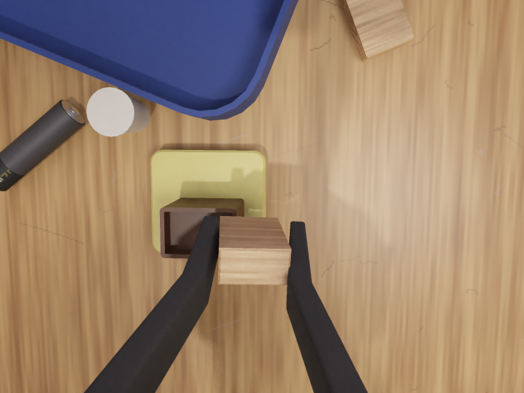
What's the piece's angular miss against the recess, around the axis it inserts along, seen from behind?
3 degrees clockwise
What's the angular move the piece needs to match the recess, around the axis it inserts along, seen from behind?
3 degrees counterclockwise
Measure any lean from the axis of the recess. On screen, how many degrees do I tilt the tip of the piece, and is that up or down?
6°, down
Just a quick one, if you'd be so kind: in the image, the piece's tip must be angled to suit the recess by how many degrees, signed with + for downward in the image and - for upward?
+6°
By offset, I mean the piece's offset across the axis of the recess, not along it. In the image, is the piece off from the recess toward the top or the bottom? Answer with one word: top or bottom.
top
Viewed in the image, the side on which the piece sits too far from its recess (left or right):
Right
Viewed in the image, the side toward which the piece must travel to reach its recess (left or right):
Left
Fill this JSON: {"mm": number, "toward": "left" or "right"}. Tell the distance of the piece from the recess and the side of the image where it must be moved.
{"mm": 19, "toward": "left"}
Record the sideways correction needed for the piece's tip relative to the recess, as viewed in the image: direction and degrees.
Right, 8°
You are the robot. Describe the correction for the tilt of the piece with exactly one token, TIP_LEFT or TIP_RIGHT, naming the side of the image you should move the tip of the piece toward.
TIP_RIGHT
